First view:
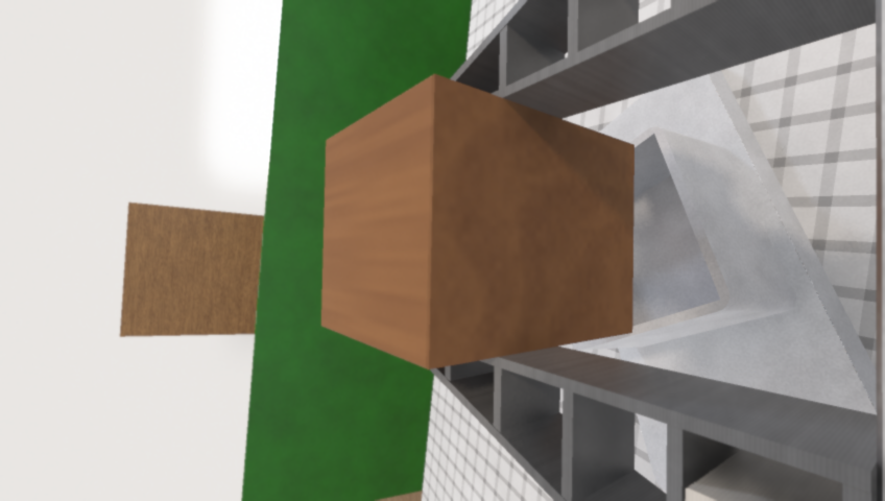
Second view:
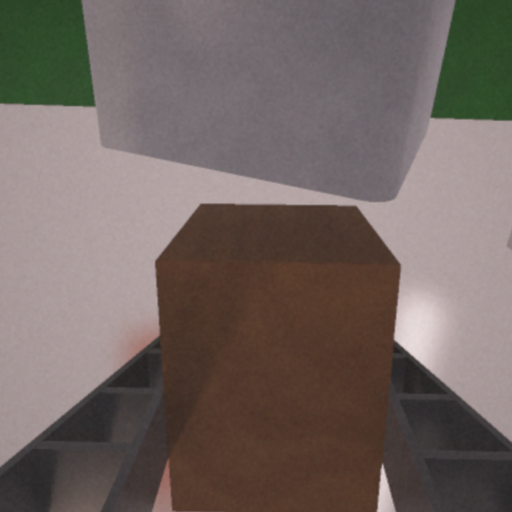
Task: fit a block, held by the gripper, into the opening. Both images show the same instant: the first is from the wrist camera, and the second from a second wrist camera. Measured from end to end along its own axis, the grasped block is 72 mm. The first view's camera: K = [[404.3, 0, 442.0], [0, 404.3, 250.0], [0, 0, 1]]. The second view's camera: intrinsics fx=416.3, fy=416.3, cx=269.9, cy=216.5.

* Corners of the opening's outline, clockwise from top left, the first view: x=544, y=214, x=654, y=133, x=720, y=299, x=576, y=343
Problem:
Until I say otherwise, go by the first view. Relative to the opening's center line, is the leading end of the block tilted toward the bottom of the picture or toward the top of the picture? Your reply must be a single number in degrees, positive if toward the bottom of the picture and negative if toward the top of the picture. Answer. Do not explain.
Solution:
-1
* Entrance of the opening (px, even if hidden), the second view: x=284, y=135
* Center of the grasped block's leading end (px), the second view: x=277, y=226
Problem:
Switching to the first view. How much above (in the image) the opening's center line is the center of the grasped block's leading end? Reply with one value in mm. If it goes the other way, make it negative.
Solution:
0.2
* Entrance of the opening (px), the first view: x=611, y=247
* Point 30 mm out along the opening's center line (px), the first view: x=549, y=240
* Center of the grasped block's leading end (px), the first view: x=556, y=240
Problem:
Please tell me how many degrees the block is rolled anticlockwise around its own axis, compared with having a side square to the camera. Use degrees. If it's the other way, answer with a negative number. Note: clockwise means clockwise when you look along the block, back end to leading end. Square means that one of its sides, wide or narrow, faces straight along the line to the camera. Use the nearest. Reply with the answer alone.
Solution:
5
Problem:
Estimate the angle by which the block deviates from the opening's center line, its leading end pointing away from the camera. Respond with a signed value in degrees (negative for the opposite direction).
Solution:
11
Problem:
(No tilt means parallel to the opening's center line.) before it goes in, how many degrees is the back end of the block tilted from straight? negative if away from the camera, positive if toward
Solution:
+11°
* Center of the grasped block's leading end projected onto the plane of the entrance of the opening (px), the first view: x=611, y=246
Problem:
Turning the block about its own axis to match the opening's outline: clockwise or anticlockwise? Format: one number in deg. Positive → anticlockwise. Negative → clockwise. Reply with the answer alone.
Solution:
23
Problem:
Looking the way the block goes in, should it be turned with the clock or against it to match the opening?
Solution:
Against it
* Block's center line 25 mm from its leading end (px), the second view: x=276, y=306
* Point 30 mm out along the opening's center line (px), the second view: x=277, y=238
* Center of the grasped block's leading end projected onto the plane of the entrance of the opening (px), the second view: x=283, y=134
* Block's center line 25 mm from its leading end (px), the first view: x=505, y=237
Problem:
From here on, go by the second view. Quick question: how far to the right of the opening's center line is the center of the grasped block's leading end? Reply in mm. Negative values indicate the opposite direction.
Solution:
-0.2
